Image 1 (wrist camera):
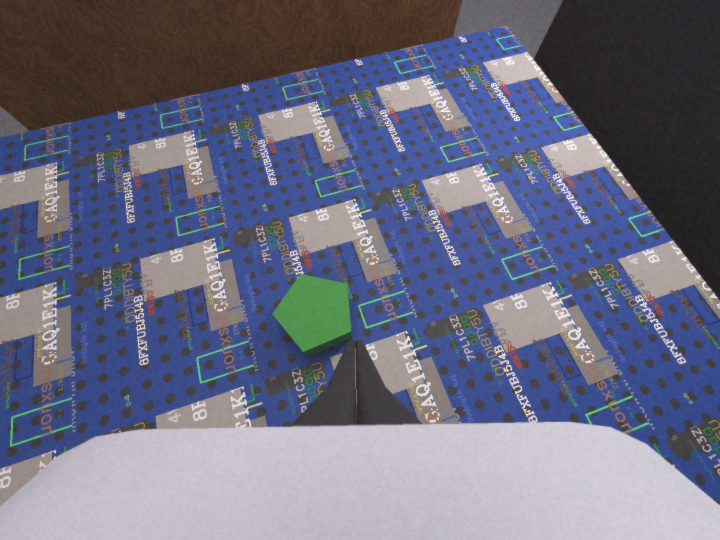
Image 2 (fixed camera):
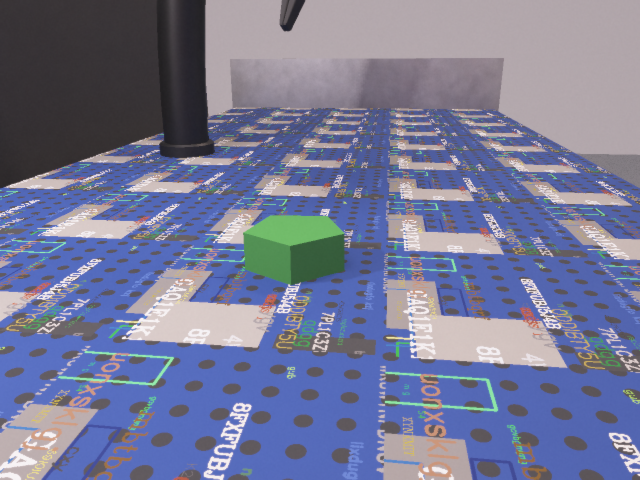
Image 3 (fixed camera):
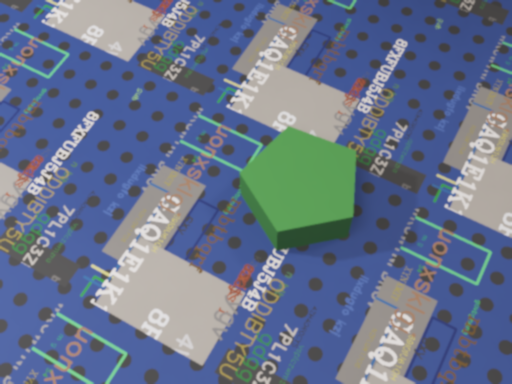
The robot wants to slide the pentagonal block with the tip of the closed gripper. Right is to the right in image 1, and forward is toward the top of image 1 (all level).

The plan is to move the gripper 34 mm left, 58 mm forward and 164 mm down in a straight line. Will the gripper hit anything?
Yes.
